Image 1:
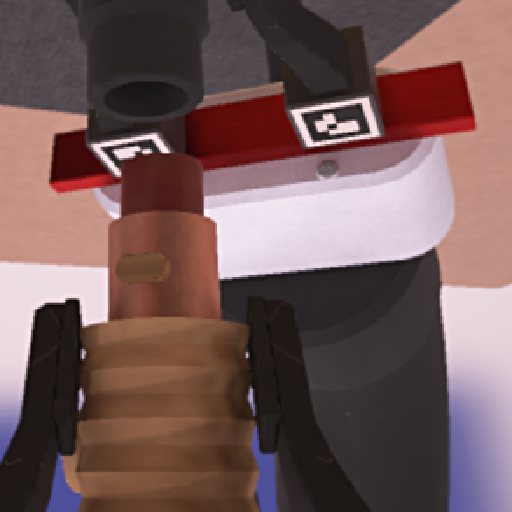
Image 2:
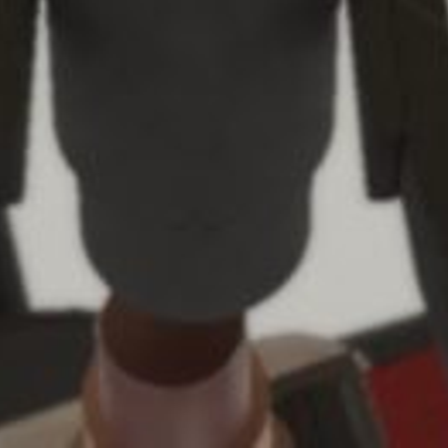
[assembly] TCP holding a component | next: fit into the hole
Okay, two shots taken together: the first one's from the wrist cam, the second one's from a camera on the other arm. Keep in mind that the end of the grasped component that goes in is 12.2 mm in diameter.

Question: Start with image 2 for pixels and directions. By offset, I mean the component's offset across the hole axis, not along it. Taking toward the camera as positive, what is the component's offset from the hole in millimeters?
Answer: 0.6 mm
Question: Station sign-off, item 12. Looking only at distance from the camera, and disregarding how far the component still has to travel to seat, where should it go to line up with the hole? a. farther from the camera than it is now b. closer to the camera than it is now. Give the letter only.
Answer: a
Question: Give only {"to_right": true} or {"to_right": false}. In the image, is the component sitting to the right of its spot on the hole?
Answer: {"to_right": false}
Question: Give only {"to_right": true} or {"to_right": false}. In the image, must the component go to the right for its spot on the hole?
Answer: {"to_right": true}
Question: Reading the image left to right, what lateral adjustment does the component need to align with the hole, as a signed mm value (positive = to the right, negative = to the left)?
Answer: +1.9 mm
